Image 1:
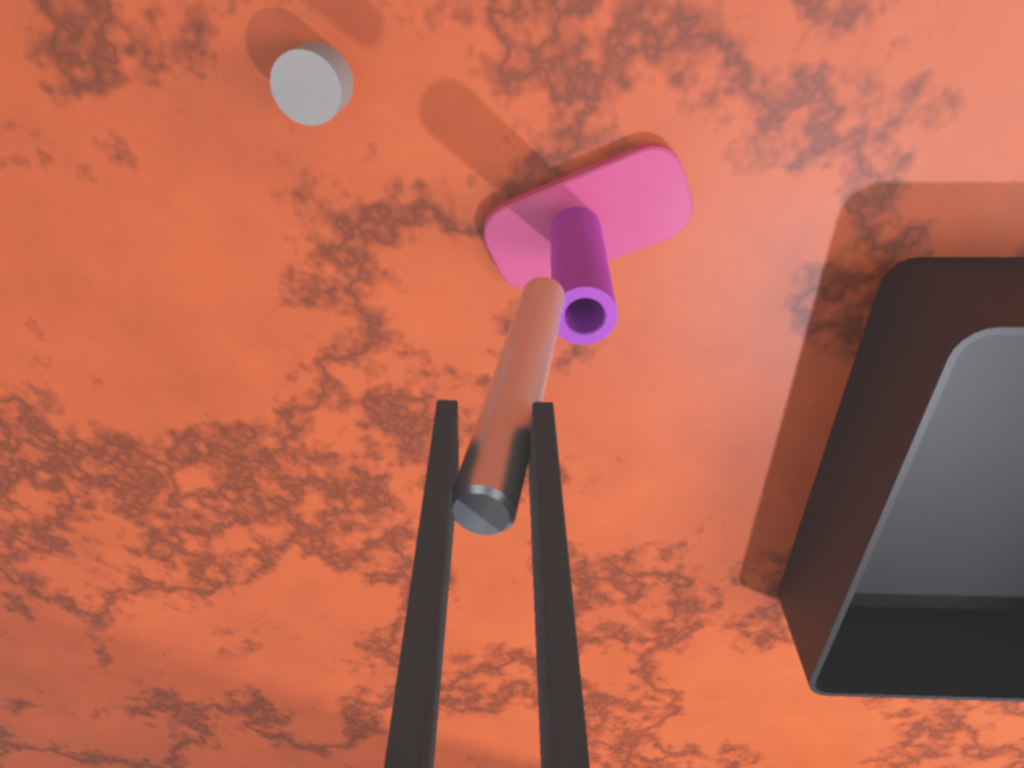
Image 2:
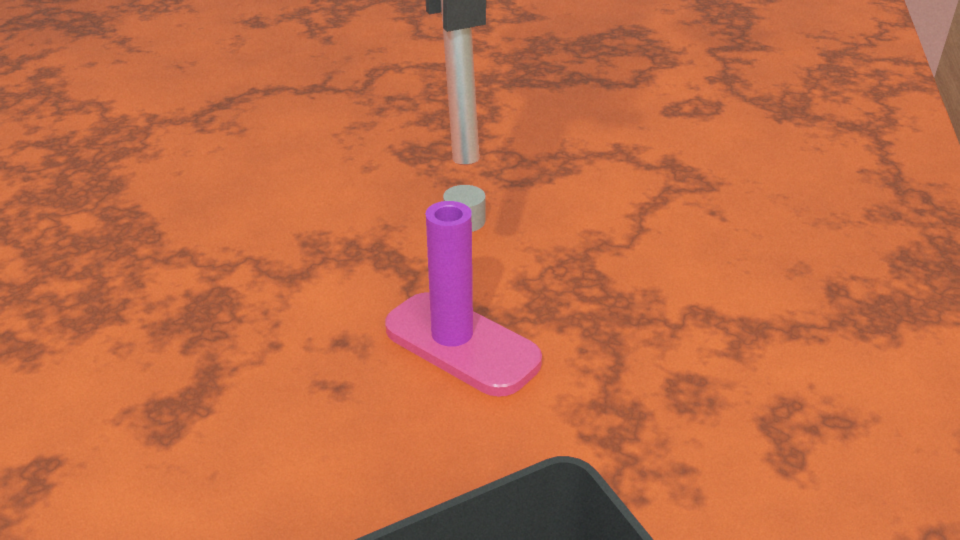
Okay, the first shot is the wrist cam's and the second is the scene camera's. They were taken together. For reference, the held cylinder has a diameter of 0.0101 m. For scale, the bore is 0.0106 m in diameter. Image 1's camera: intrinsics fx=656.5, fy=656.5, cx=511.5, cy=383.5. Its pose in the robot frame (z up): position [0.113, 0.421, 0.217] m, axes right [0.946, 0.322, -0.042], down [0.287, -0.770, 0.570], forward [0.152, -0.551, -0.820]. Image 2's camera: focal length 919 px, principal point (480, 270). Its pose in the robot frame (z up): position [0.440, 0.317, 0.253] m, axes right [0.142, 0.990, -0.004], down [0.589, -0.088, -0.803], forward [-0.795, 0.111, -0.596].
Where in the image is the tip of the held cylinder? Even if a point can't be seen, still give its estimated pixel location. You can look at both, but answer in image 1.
(543, 295)
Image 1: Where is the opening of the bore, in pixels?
(584, 316)
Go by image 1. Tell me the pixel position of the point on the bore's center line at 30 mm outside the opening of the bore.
(591, 381)
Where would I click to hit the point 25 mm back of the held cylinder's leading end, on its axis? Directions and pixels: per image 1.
(528, 350)
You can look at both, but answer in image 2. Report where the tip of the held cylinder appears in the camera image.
(466, 160)
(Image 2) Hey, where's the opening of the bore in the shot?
(448, 213)
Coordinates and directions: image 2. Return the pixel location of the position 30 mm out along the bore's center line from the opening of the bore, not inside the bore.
(446, 142)
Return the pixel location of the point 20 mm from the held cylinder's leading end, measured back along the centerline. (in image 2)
(462, 110)
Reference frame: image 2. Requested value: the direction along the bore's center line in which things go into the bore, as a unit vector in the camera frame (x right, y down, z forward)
[0.00, 0.80, 0.60]
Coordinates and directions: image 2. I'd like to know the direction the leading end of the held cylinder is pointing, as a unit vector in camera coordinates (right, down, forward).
[0.06, 0.87, 0.50]
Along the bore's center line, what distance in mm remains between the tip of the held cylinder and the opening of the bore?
13.4 mm
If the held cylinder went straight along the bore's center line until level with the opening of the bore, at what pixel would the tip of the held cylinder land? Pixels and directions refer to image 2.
(466, 191)
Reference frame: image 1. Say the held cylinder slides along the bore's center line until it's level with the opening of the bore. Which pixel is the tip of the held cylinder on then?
(544, 270)
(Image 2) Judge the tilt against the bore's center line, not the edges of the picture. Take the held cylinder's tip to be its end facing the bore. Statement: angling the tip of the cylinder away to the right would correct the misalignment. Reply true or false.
false
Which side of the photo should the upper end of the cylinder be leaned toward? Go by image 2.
The right.
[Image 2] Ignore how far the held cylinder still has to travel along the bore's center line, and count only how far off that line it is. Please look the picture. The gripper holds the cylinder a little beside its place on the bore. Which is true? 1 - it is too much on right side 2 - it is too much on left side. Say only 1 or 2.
1
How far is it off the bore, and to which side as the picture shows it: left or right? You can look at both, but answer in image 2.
7.0 mm to the right
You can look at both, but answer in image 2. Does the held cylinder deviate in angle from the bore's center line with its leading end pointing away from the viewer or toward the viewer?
toward
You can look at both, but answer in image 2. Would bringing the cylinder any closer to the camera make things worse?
No
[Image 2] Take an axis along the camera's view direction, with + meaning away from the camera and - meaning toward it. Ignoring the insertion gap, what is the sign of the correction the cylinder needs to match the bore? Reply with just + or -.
-
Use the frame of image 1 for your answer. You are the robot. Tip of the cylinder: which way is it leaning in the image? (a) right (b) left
a
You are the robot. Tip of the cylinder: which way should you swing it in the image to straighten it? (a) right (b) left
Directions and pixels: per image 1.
b
